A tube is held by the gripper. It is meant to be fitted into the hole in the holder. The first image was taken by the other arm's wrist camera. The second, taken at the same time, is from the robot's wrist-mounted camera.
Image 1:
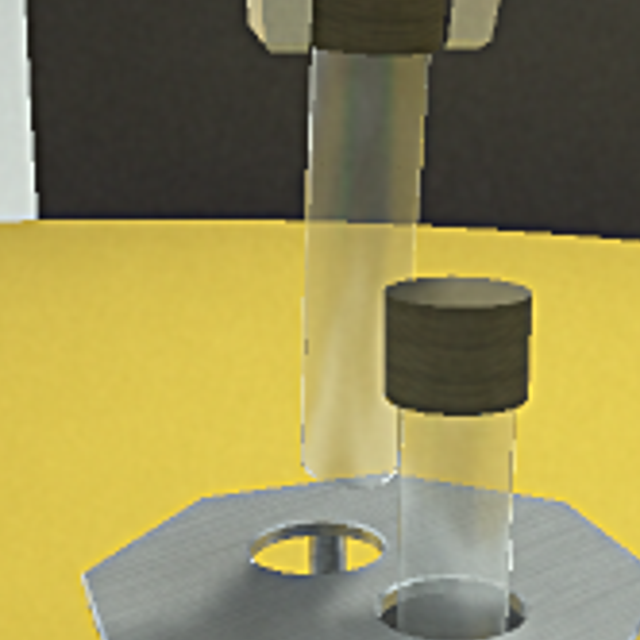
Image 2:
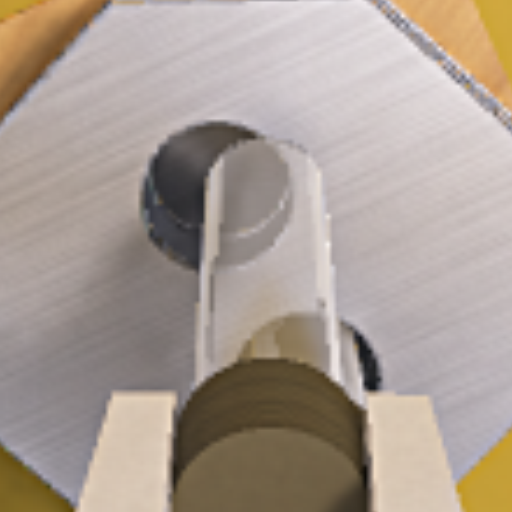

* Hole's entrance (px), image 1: (317, 545)
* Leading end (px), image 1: (350, 466)
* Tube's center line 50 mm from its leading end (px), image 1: (372, 31)
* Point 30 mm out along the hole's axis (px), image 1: (310, 287)
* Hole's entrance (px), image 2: (217, 198)
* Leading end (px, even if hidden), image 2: (265, 189)
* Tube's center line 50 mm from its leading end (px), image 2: (269, 449)
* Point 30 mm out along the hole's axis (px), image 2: (209, 273)
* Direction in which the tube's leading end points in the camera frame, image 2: [-0.01, -0.36, 0.93]
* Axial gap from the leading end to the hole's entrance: 0.82 cm
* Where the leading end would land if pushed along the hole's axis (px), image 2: (264, 172)
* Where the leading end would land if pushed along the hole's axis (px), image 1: (351, 531)
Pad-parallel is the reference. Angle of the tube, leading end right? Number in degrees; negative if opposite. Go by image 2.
-1
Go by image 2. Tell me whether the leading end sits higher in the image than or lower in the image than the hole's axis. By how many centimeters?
Higher, 0.27 cm
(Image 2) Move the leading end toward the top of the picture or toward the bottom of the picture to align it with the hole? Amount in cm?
Down, 0.27 cm
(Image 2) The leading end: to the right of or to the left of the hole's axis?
Right
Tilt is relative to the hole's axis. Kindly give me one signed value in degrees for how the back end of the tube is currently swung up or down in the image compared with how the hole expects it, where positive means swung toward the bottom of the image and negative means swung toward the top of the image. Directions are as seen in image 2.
+10°
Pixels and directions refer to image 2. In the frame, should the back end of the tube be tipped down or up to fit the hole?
up
